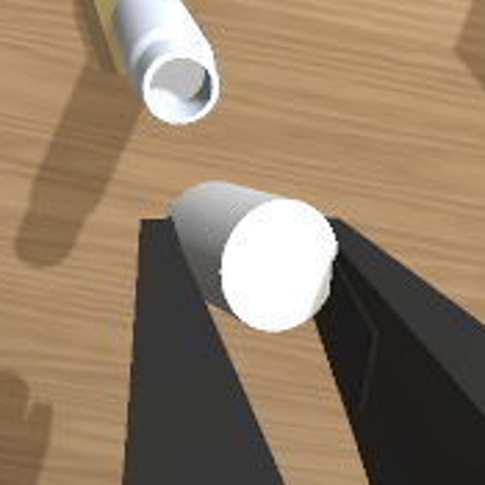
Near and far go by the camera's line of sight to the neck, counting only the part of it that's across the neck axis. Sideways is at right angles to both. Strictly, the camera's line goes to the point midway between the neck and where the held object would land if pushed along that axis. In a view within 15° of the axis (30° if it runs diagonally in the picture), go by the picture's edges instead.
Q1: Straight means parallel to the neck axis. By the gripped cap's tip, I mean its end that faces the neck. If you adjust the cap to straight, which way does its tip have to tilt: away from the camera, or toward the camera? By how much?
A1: Toward the camera, 10 degrees
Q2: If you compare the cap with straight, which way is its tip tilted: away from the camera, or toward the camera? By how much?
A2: Away from the camera, 10 degrees
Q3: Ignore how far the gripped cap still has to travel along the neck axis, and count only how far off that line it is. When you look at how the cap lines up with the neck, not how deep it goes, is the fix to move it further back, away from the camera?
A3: No
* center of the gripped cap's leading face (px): (212, 238)
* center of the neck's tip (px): (181, 88)
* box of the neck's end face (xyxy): [142, 50, 219, 125]
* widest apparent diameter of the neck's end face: 78 px
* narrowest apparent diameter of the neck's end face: 73 px
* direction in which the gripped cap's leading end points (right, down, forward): [-0.24, -0.09, 0.97]
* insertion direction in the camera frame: [0.00, -0.39, 0.92]
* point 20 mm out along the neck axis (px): (197, 124)
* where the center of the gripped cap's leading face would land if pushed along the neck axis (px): (181, 156)
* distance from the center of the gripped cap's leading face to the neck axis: 14 mm
